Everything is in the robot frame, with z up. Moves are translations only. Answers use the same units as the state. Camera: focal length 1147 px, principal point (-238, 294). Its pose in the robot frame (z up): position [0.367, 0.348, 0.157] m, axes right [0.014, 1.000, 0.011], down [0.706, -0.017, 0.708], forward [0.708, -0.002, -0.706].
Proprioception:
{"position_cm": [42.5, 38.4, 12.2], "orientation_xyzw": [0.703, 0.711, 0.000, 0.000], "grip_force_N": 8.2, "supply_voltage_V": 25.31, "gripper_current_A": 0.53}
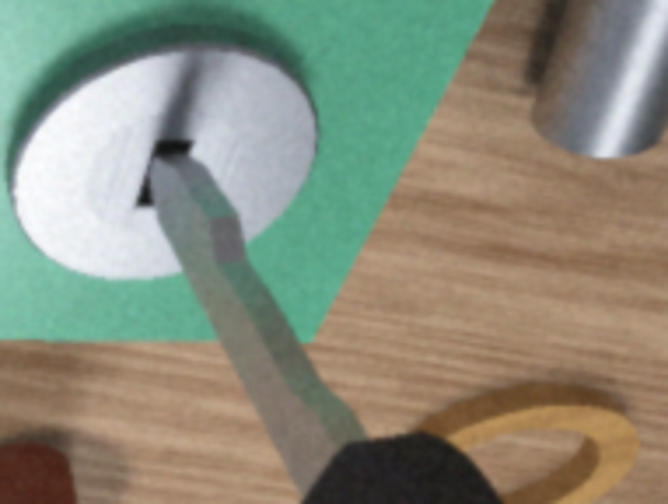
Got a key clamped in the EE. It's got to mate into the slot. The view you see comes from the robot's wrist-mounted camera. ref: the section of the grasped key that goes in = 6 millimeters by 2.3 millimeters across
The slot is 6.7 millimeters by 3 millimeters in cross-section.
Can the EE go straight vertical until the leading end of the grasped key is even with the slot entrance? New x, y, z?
[42.5, 38.4, 12.2]
